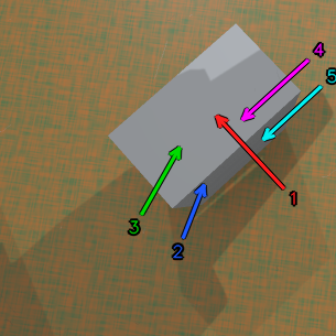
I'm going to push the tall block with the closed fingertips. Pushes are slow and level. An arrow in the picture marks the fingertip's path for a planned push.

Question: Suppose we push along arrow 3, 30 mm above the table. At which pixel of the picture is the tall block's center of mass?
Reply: [215, 130]

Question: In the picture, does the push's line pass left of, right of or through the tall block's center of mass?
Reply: Left of it

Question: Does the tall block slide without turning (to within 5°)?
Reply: No
